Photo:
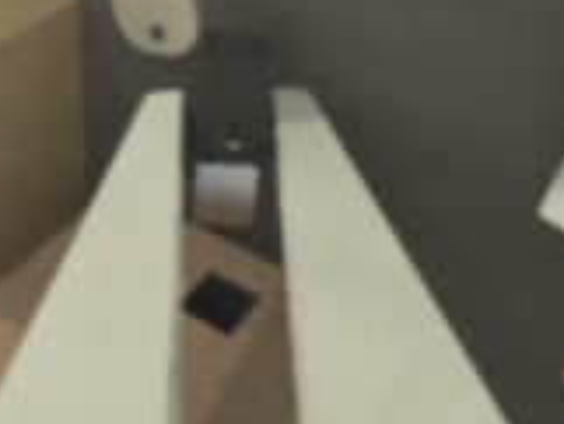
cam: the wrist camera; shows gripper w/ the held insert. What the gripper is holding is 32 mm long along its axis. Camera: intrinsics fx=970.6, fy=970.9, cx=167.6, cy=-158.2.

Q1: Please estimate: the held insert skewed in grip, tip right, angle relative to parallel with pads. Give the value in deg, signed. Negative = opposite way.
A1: -6
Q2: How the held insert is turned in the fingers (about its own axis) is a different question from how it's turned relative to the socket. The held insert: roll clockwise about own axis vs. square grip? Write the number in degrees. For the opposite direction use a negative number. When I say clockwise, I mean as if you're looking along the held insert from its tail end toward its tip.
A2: 0
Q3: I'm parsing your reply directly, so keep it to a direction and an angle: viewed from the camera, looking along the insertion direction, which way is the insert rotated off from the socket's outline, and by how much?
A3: counterclockwise 33°
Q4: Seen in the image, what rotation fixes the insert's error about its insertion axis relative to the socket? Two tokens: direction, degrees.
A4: clockwise 33
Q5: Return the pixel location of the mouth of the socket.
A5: (219, 302)
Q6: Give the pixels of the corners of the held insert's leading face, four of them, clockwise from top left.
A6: (195, 186), (247, 190), (250, 226), (195, 223)
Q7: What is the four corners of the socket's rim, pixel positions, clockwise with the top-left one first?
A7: (209, 270), (262, 297), (229, 337), (175, 307)
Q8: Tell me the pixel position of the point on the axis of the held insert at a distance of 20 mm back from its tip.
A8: (230, 106)
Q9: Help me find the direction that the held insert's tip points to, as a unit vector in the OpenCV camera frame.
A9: [-0.06, 0.95, 0.32]
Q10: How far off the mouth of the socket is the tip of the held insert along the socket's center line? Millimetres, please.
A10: 17.9 mm
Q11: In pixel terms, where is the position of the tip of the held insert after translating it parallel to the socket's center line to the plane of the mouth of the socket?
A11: (216, 290)
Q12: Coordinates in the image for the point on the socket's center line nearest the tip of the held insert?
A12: (224, 217)
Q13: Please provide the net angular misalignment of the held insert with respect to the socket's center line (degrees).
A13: 1
